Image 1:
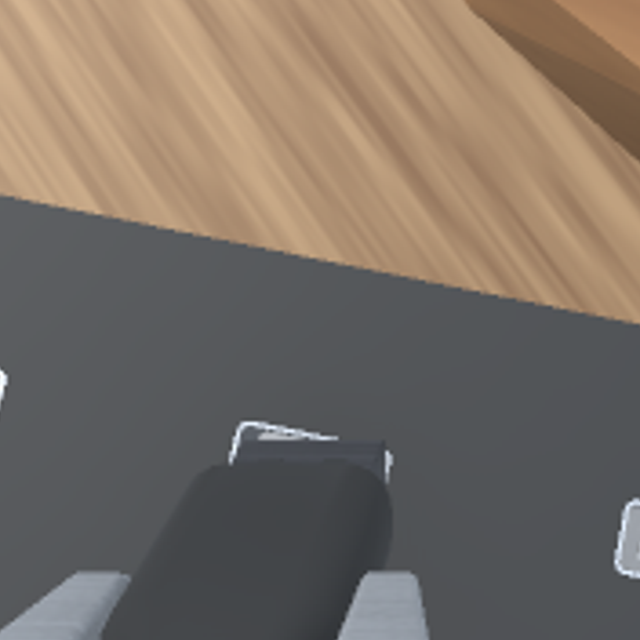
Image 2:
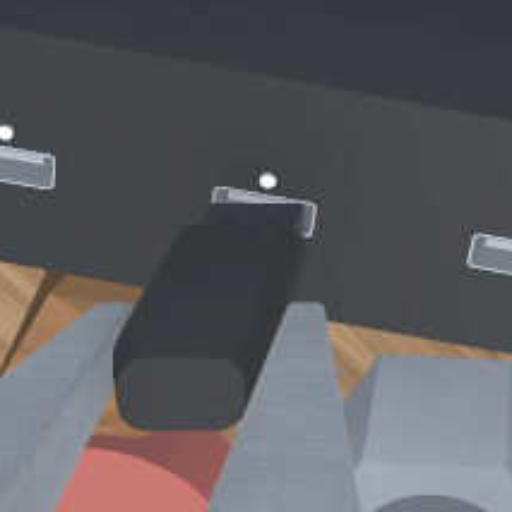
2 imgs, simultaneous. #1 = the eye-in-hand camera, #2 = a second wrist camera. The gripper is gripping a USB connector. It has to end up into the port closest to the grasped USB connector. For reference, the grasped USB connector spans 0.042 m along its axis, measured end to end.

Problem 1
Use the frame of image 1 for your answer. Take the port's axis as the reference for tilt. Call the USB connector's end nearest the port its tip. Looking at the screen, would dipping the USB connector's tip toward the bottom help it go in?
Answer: Yes
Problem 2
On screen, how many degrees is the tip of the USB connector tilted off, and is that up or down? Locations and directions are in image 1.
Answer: 21.8°, up
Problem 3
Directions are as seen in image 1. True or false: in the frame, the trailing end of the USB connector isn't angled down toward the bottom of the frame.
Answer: False
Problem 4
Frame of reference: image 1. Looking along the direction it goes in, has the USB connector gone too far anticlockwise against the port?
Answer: Yes
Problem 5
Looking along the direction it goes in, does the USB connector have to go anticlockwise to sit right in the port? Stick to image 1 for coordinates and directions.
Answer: No
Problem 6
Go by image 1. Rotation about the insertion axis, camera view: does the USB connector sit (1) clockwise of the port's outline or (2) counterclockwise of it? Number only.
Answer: 2
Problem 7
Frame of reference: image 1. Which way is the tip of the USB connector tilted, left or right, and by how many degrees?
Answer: Right, 2.6 degrees
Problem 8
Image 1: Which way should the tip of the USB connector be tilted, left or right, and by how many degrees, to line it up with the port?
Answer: Left, 2.6 degrees
